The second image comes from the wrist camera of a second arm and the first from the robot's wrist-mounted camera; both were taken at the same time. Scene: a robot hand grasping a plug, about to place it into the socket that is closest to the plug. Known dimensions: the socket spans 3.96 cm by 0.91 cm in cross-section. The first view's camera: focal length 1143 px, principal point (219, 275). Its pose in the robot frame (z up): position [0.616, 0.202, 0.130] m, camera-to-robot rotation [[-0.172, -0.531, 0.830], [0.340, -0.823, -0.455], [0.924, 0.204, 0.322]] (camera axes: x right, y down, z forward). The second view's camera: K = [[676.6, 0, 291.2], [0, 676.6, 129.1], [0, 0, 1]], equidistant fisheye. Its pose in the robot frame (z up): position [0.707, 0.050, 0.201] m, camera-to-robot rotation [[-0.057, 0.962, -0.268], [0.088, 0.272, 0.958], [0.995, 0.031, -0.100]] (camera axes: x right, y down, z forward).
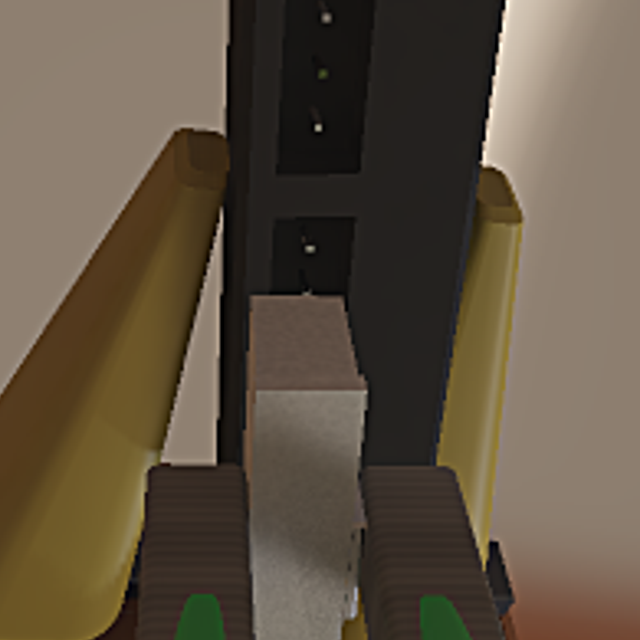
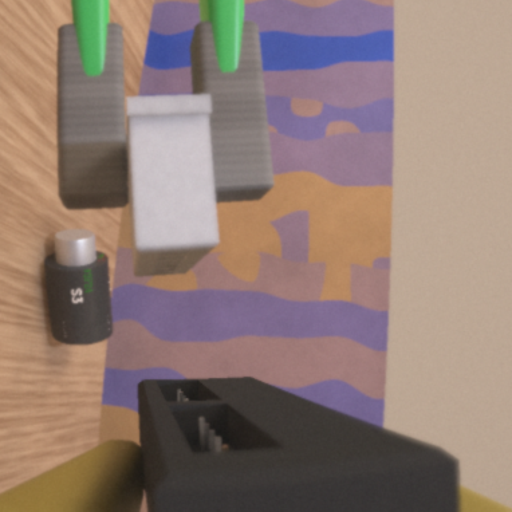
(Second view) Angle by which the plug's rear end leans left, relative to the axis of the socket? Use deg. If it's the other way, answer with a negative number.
+3.7
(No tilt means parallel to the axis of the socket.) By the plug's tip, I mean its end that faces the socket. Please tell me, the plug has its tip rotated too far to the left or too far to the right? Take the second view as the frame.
Too far to the right.
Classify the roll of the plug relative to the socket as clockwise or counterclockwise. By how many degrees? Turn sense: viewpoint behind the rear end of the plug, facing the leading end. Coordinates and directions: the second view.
0.0 degrees
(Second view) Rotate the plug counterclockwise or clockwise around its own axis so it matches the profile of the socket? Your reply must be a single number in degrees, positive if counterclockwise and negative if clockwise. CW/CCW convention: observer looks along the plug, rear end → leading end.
0.0
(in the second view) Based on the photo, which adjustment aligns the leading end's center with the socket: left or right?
Right
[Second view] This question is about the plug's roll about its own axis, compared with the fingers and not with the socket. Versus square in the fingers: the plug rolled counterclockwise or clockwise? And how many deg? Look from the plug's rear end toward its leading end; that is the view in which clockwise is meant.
0.0 degrees
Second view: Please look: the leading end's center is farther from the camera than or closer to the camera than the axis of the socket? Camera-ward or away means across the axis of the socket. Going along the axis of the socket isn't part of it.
Farther
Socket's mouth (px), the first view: (304, 365)
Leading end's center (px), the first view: (285, 458)
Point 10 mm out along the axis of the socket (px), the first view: (317, 416)
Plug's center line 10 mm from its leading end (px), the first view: (292, 526)
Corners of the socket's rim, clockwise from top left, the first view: (273, 217), (355, 216), (330, 491), (259, 493)
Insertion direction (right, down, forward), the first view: [-0.08, -0.51, 0.86]
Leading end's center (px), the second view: (167, 264)
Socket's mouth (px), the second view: (213, 422)
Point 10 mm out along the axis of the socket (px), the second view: (210, 344)
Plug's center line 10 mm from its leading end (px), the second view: (162, 189)
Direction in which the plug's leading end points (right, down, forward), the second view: [0.11, 0.96, -0.26]
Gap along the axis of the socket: 20.5 mm
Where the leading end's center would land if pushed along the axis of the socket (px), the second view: (172, 420)
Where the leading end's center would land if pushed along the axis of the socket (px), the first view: (263, 345)
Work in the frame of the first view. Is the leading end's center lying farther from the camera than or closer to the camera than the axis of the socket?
Closer
